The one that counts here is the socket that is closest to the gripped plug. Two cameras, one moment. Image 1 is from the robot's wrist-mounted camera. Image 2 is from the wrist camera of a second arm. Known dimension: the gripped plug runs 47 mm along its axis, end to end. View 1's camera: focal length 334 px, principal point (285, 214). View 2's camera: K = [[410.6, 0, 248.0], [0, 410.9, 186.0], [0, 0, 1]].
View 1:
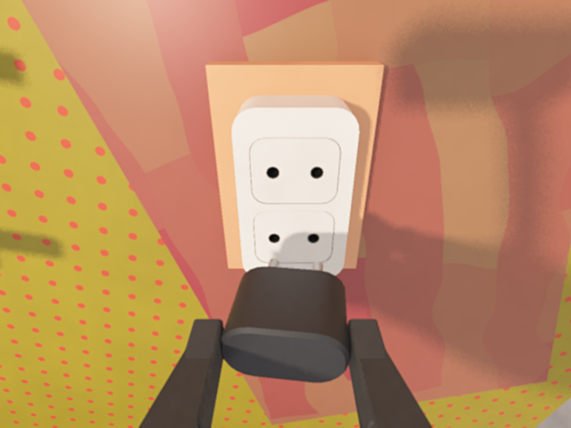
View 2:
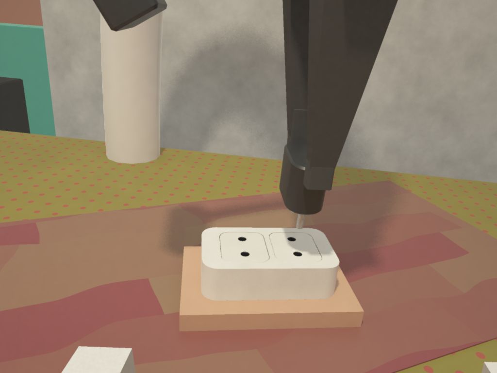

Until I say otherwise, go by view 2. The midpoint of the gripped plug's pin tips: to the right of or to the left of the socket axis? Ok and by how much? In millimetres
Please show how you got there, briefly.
Tip at (296, 219), socket at (294, 246)
Gap along the axis ≈ 20.2 mm
Pushed straight in, it lands at (292, 245)
Its miss has a component of 1.7 px to the left
Scale that way ≈ 1.5 px/mm
Offset = 1.7 / 1.5 = 1.1 mm
Final answer: 1.1 mm left

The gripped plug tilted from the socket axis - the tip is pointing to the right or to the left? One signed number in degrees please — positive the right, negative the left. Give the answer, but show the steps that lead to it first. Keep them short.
Tip at (296, 219)
30 mm back along its center line: (302, 178)
If it were straight, that would be at (301, 176)
The difference has a component of 1.5 px to the right
At about 1.62 px/mm, that's 1.5 / 1.62 = 0.9 mm
Its tail end leans asin(0.9 / 30) = 2° that way, so its tip points to the left
Final answer: -2

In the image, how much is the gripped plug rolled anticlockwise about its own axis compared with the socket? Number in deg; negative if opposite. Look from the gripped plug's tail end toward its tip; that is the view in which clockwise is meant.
0

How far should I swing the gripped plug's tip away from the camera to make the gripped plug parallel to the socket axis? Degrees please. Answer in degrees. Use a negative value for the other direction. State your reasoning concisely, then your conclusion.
If it were straight, the gripped plug would be seen about 64° from end-on
It's seen about 57° from end-on
Its tail end leans 64 - 57 = 7° nearer to the camera, so its tip points further from the camera
Final answer: -7
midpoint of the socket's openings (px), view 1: (293, 238)
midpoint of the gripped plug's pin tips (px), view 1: (296, 263)
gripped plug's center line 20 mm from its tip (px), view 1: (291, 296)
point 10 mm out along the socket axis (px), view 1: (294, 250)
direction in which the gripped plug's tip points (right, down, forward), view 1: [0.11, -0.51, 0.85]
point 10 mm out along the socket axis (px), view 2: (296, 233)
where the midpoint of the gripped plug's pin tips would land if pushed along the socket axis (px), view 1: (294, 236)
